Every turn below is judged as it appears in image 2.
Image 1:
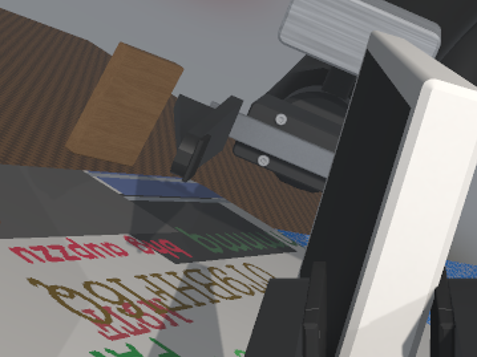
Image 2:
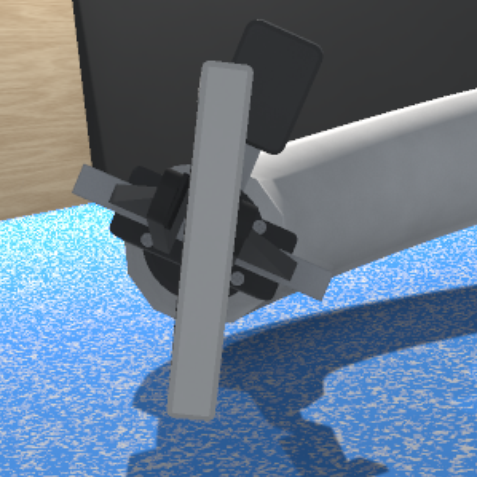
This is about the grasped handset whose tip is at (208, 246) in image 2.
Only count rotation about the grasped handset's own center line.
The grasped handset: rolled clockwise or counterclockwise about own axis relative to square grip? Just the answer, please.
Counterclockwise
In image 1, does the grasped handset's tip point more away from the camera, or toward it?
Away
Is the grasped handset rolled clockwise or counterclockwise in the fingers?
Counterclockwise
